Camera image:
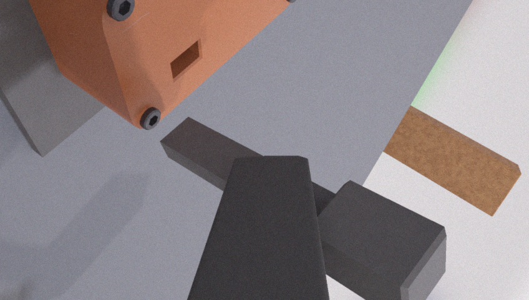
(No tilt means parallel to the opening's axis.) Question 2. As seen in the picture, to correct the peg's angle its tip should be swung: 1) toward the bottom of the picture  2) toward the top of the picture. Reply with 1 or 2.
2
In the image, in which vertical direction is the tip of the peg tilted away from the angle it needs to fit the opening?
Down
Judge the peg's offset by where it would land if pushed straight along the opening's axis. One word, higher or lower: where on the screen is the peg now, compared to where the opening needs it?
lower
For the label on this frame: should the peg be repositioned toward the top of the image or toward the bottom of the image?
Top
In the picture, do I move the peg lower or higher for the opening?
Move it higher in the picture.
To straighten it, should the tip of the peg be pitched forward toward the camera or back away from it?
The tip should be pitched forward toward the camera.
